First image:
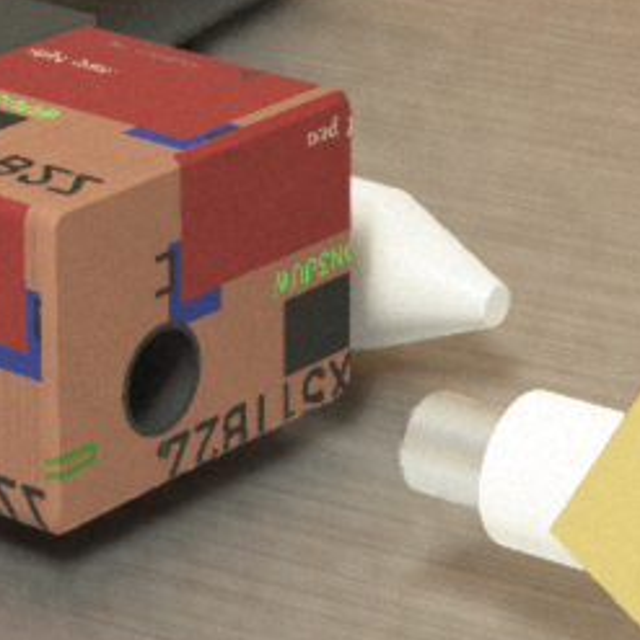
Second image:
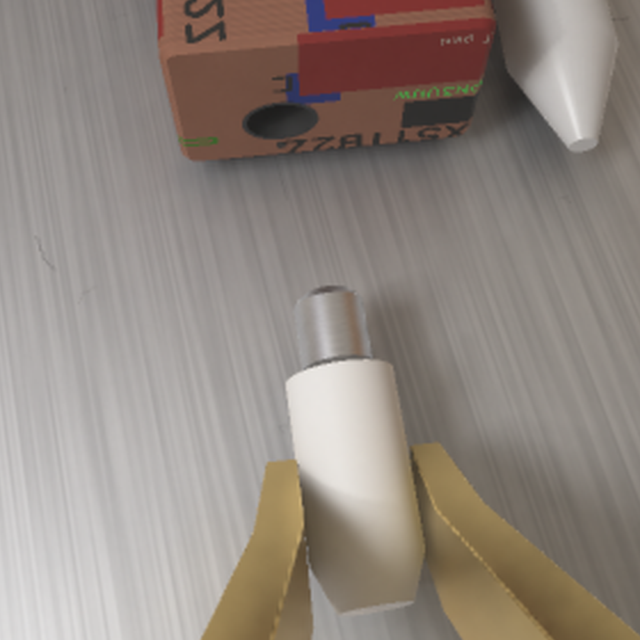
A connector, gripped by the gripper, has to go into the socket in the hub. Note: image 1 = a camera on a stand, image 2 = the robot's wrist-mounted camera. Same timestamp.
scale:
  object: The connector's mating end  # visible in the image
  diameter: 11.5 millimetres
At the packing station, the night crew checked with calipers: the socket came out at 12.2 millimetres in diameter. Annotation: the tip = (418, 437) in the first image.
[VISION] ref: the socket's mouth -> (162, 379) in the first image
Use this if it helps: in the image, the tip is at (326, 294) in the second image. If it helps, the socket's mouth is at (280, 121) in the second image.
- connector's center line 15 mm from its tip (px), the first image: (531, 470)
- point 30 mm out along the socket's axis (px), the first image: (366, 446)
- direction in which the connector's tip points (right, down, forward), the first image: [-0.80, -0.18, 0.57]
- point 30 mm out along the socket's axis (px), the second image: (296, 277)
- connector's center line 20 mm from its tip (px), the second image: (345, 414)
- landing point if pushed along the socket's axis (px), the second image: (305, 117)
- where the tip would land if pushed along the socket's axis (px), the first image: (188, 363)
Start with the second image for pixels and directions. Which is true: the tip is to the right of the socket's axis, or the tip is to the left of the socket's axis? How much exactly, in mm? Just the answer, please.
4.7 mm right
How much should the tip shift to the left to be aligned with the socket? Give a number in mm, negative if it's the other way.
+4.7
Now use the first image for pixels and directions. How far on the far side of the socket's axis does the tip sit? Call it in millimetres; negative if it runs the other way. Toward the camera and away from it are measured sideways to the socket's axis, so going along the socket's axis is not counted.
+3.8
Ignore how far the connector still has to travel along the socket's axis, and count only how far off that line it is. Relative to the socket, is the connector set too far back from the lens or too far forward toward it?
Too far back from the lens, 3.8 mm.
